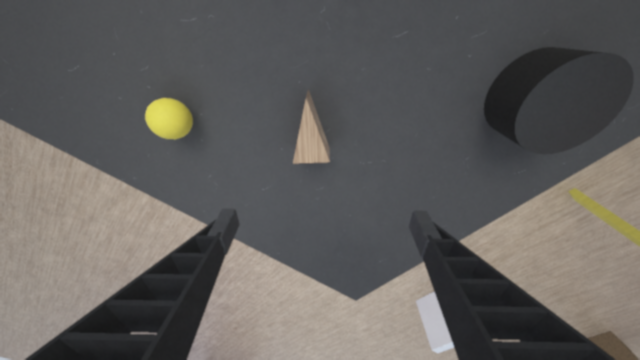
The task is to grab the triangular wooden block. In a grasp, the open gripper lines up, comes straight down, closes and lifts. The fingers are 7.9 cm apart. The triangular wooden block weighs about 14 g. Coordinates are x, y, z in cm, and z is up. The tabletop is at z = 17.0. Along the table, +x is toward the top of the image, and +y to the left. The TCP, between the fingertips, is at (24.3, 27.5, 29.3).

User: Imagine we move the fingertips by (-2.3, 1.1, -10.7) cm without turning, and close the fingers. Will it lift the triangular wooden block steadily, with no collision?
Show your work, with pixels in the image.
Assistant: Open fingertips: (267, 153) and (356, 154)
Their height above the table: 1.6 cm
Way in: clear.
The fingers overlap it by 1.2 cm from their tips.
Width at the pads: 3.1 cm
Once gripped, the pads press on it head-on.
Weight: about 14 g
Center of mass: (310, 136), 1.7 cm horizontally from the middle of where it's gripped
The pads can hold that.
Answer: Yes
